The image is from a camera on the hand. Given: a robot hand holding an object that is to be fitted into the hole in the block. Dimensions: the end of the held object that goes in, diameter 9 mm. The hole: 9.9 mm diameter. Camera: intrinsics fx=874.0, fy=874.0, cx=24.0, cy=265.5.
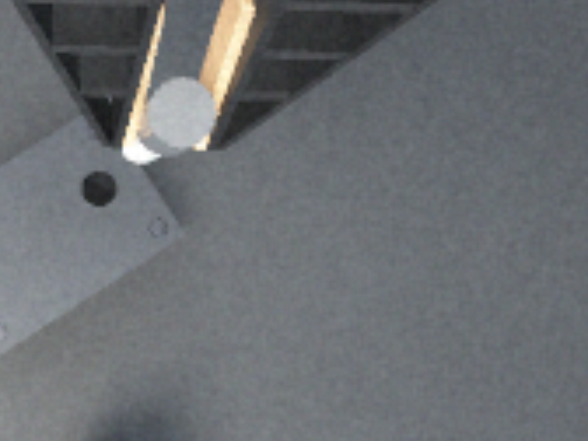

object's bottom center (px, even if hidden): [141, 142]
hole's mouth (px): [99, 188]
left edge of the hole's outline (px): [81, 188]
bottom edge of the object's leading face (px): [141, 161]
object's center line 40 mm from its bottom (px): [178, 115]
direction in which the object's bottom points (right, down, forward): [-0.02, -0.03, 1.00]
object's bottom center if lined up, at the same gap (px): [128, 146]
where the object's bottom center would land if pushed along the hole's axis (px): [108, 185]
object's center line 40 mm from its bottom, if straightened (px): [178, 92]

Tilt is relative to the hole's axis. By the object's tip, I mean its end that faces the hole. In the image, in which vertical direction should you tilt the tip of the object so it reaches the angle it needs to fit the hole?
Down
